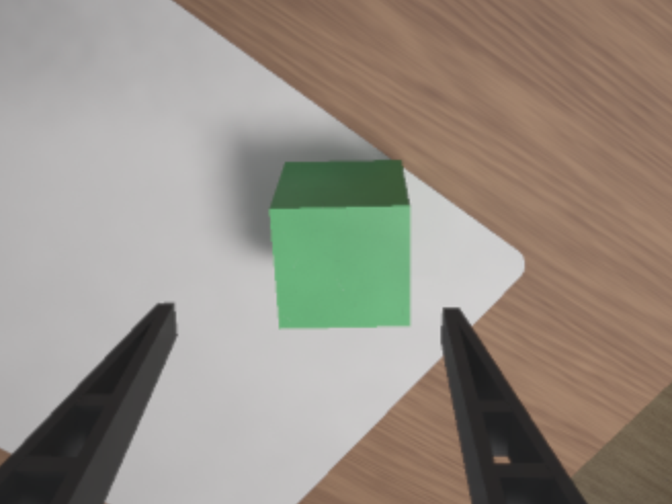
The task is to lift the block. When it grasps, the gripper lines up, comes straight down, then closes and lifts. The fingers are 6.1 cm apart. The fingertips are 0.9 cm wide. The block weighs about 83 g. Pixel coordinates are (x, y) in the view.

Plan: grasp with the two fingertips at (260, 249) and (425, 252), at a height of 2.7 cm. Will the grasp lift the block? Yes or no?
Yes
